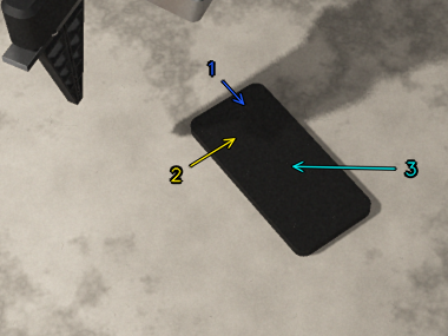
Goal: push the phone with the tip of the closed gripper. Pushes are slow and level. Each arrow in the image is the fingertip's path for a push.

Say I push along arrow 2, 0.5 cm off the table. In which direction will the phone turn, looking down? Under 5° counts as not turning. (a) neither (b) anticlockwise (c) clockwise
c

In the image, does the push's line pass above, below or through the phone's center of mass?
Above it

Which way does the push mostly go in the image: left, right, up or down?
right
